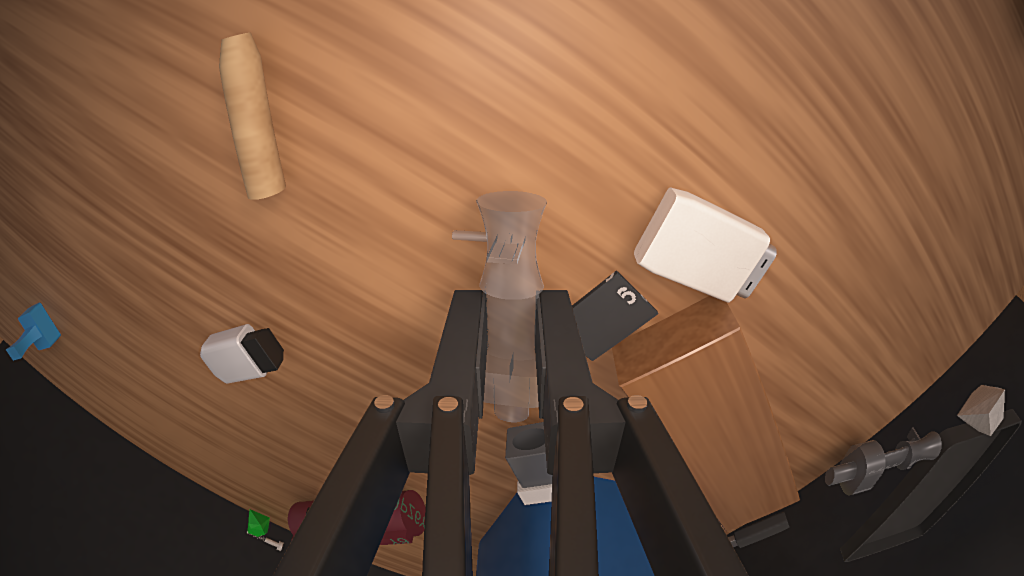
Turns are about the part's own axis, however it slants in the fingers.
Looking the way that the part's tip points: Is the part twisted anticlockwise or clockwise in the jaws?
Clockwise
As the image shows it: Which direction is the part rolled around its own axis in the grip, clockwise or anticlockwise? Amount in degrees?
10° clockwise
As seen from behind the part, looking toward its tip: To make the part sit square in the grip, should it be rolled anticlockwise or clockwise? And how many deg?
10° anticlockwise
